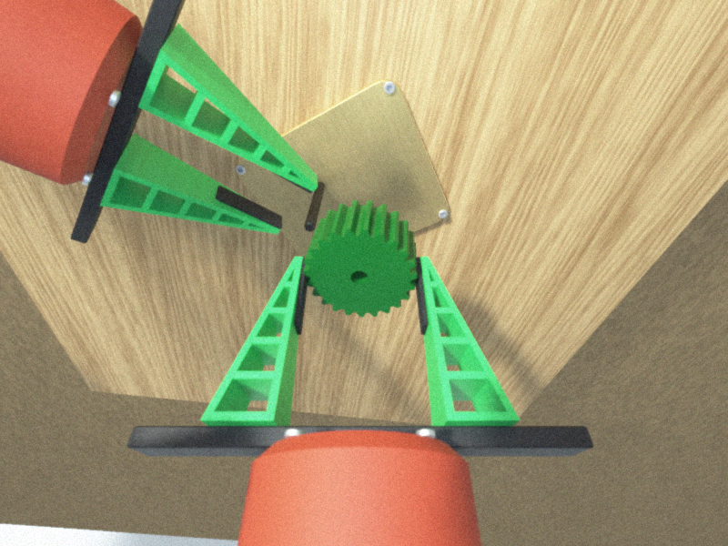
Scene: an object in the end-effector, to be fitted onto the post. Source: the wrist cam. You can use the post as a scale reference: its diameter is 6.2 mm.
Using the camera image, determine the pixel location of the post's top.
(309,228)
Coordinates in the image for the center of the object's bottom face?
(364,245)
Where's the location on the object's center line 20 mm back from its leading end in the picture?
(360,274)
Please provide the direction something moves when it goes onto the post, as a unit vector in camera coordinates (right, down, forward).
[0.02, -0.64, 0.77]
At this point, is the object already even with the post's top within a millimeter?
no
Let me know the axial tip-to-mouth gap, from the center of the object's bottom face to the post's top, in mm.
35.7 mm
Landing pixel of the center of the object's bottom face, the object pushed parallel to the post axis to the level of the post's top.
(366,206)
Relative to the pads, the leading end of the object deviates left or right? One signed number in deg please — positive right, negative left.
5
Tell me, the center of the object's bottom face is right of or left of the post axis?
right
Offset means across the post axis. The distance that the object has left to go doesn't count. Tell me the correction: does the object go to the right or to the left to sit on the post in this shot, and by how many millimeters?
To the left, 28.4 millimeters
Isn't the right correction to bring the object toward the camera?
No
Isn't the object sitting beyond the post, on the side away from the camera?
No
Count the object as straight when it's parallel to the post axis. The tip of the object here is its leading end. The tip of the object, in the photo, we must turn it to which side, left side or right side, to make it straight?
left
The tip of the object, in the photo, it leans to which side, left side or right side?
right
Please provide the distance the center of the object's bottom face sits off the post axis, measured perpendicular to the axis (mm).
34.4 mm
